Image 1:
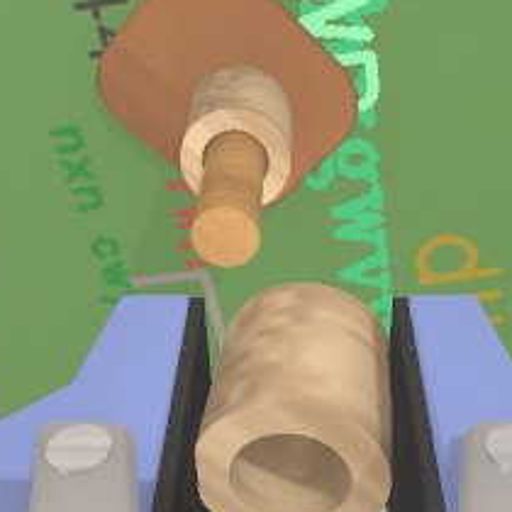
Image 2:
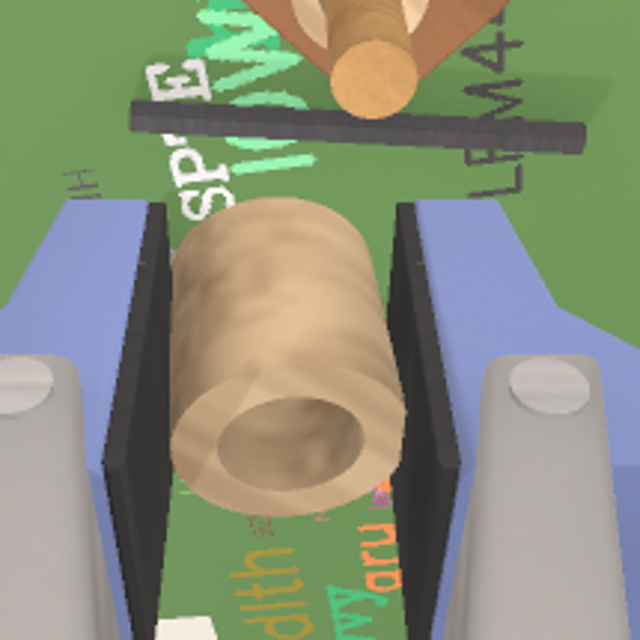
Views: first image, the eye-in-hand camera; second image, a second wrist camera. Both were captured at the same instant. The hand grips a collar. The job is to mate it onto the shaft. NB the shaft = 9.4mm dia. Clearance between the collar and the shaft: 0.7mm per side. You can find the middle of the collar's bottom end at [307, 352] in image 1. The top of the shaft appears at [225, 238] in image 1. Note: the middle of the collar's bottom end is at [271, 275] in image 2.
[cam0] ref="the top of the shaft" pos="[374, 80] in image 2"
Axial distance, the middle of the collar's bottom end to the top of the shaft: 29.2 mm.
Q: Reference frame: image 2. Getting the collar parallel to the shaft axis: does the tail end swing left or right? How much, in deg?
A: Left, 5 deg
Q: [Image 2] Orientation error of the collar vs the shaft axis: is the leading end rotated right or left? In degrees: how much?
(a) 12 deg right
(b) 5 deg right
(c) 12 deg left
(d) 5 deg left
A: d
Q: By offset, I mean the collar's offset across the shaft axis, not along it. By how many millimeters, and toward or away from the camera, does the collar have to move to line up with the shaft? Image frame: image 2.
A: 2.5 mm toward the camera.
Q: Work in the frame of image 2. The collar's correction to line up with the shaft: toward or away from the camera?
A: Toward
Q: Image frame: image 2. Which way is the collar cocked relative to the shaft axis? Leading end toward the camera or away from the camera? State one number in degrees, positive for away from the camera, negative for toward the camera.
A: -3
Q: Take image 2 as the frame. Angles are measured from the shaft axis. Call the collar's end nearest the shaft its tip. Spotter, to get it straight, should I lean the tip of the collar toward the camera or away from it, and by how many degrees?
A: Away from the camera, 3°
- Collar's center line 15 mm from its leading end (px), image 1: [294, 449]
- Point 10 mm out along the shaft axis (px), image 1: [219, 278]
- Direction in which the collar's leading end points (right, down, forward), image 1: [0.09, -0.60, 0.80]
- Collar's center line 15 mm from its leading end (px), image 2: [286, 405]
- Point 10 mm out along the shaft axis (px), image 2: [381, 128]
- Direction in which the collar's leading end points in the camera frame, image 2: [-0.09, -0.66, 0.74]
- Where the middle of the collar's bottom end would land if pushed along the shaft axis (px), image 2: [273, 108]
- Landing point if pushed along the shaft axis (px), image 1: [305, 215]
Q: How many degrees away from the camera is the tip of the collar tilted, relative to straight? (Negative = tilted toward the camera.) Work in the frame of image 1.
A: 2°
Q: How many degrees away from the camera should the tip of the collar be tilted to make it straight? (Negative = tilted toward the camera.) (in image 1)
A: -2°
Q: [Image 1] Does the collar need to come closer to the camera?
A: No.
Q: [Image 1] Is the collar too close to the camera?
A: Yes.
